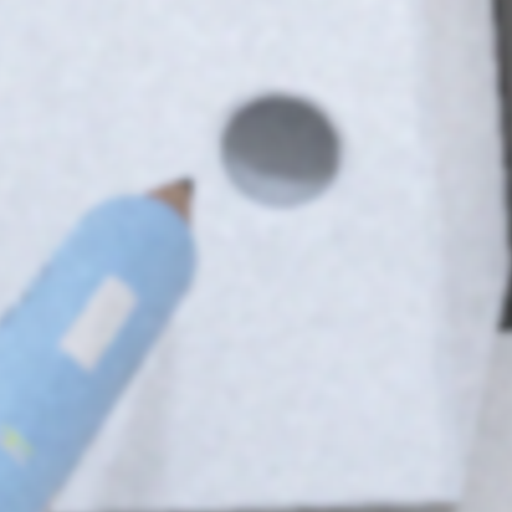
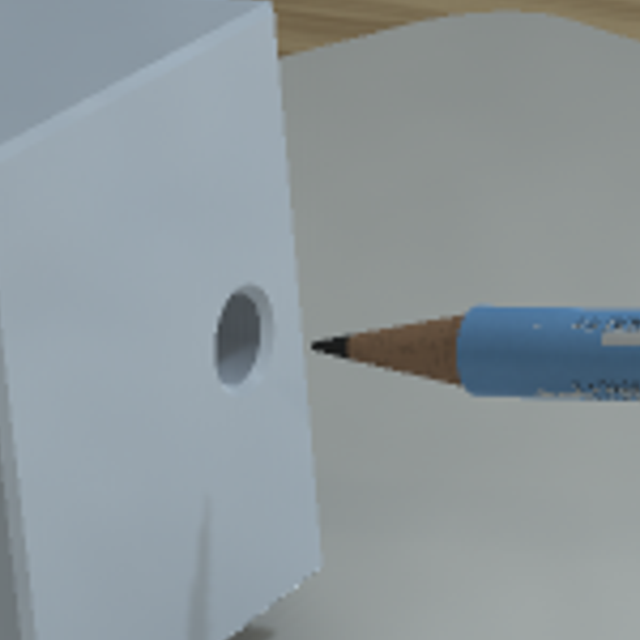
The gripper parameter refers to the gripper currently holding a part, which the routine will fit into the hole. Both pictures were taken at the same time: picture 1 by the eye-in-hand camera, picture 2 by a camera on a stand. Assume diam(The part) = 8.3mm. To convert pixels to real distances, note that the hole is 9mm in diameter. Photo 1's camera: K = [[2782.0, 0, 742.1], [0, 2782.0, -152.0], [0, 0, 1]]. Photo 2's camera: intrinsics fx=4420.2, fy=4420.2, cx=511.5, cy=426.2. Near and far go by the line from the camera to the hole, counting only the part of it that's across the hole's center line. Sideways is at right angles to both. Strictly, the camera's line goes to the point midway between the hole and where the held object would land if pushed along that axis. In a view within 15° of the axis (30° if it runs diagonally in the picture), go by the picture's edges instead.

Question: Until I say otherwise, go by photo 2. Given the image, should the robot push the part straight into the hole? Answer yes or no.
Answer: No. Tilt the part's rear end 5 degrees down in the image, pivoting on its leading end. Shift the part 5.0 mm away from the camera. Then guide it straight in.
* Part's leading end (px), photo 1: (187, 181)
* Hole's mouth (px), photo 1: (278, 157)
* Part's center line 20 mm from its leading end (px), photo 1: (123, 269)
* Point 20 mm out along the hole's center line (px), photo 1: (229, 263)
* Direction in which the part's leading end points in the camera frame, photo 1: [0.00, -0.16, 0.99]
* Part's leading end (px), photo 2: (314, 346)
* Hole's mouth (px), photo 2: (245, 341)
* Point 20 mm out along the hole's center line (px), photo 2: (428, 364)
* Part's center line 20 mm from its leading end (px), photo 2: (501, 351)
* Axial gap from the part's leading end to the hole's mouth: 10.4 mm
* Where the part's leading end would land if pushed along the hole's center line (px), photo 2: (218, 334)
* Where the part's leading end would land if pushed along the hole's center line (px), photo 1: (215, 130)
